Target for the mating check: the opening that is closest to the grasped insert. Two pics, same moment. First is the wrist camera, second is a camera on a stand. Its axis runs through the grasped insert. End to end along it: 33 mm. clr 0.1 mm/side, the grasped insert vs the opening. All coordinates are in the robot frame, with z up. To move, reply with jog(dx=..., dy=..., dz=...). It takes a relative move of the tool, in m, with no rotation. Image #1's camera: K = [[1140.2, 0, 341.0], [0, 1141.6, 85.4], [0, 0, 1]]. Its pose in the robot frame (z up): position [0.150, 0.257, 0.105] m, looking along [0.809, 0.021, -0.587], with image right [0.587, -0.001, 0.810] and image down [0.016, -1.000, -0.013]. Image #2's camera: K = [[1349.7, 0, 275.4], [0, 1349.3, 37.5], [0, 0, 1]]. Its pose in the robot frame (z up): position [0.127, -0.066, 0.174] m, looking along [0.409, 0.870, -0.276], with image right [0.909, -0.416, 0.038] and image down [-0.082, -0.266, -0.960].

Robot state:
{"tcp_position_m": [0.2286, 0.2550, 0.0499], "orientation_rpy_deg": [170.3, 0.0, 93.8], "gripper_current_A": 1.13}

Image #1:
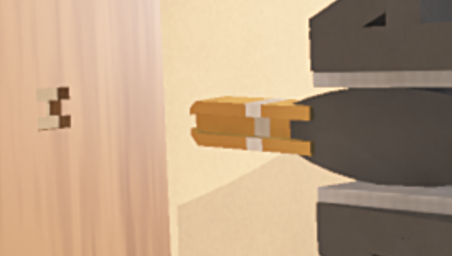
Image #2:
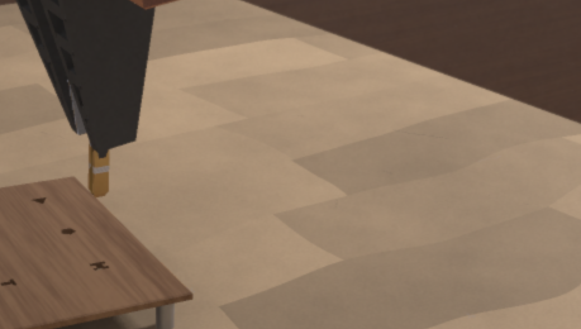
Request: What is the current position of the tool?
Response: [0.2286, 0.2550, 0.0499]

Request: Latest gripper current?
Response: 1.13 A

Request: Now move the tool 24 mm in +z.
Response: jog(dx=0.0000, dy=0.0000, dz=0.0240)
